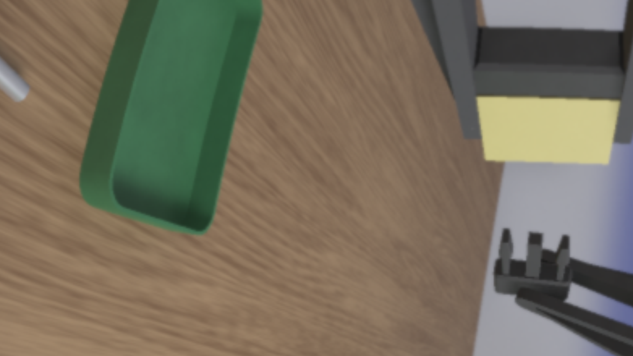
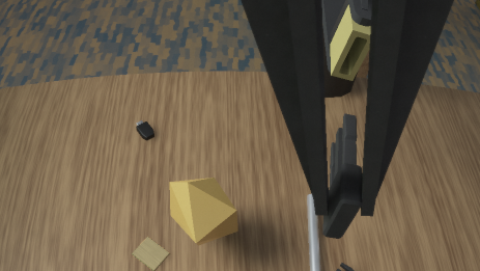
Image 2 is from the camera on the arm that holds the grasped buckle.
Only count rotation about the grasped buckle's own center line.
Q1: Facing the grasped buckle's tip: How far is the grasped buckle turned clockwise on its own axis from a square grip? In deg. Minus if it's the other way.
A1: -16
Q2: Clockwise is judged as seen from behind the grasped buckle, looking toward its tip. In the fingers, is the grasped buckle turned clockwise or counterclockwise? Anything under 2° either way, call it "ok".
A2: Clockwise
